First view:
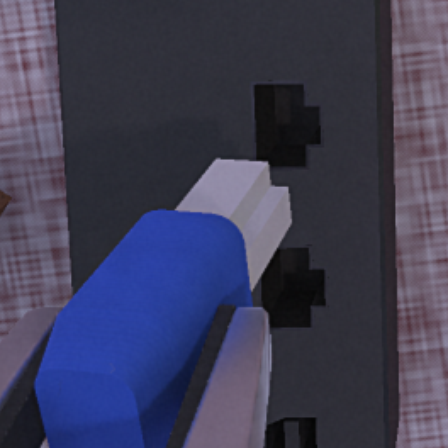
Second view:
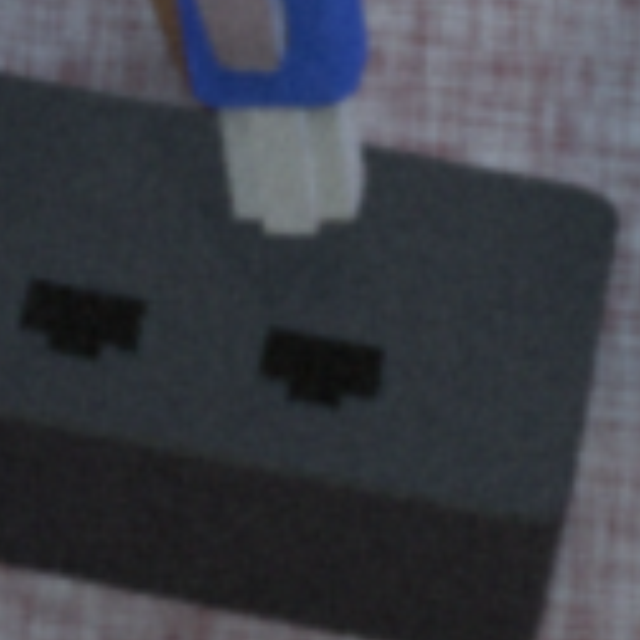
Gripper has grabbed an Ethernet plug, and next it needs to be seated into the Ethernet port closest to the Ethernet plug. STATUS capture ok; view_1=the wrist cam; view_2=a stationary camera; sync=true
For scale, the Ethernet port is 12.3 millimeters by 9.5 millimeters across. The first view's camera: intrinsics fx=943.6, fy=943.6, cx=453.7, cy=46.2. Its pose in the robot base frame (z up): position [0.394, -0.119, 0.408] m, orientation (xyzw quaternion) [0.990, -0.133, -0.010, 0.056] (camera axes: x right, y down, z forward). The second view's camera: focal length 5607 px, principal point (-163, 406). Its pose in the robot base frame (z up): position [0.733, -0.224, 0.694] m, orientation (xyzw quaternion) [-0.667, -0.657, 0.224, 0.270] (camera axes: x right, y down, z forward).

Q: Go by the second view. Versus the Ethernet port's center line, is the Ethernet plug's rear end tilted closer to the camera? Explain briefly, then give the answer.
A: If it were straight, the Ethernet plug would be seen about 44° from end-on
It's seen about 55° from end-on
Its rear end leans 55 - 44 = 11° farther from the camera, so its tip points closer to the camera
Answer: no
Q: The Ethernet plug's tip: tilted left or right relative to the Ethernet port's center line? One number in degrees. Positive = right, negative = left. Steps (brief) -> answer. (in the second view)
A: Tip at (300, 201)
10 mm back along its center line: (288, 117)
If it were straight, that would be at (313, 130)
The difference has a component of 26.9 px left
At about 10.37 px/mm, that's 26.9 / 10.37 = 2.6 mm
Its rear end leans asin(2.6 / 10) = 15° that way, so its tip points right
Answer: +15
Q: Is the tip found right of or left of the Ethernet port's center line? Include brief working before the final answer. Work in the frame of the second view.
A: Tip at (300, 201), Ethernet port at (321, 363)
Gap along the axis ≈ 22.6 mm
Pushed straight in, it lands at (274, 354)
Its miss has a component of 48.5 px left
Scale that way ≈ 9.94 px/mm
Offset = 48.5 / 9.94 = 4.9 mm
Answer: left
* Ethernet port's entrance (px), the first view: (280, 125)
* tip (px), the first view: (247, 200)
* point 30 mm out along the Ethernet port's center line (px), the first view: (231, 177)
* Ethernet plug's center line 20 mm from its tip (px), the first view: (178, 301)
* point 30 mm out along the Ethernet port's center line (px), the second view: (359, 158)
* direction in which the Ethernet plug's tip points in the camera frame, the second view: [0.17, 0.79, 0.59]
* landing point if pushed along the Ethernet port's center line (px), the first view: (281, 158)
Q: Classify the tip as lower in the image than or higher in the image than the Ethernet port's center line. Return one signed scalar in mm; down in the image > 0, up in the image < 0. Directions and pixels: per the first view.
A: +4.9
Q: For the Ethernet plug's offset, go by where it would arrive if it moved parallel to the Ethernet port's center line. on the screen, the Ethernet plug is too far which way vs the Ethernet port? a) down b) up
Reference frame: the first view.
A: a
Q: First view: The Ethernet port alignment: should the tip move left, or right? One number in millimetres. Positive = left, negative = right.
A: +0.1
